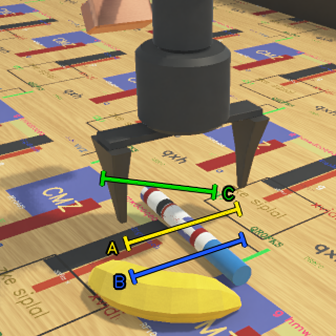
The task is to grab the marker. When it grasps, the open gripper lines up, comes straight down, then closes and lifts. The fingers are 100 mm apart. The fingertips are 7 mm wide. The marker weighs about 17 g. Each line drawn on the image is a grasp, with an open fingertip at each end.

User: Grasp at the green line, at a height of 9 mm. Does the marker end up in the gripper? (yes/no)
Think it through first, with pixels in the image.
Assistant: Open fingertips: (102, 178) and (214, 192)
Way in: clear.
Between the pads: nothing. They close 5 mm to the side of it.
Answer: no
